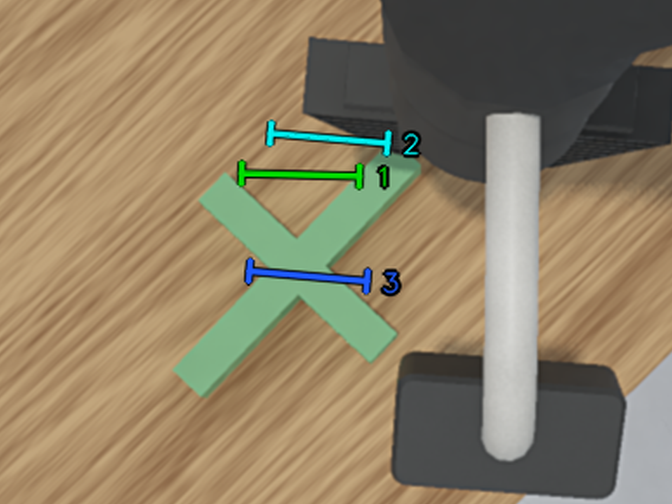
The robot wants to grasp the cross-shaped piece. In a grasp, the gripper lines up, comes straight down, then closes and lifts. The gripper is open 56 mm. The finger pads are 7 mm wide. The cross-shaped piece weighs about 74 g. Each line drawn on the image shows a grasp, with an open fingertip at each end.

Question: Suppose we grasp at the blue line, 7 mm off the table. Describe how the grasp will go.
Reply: It's held firmly, and lifts cleanly.
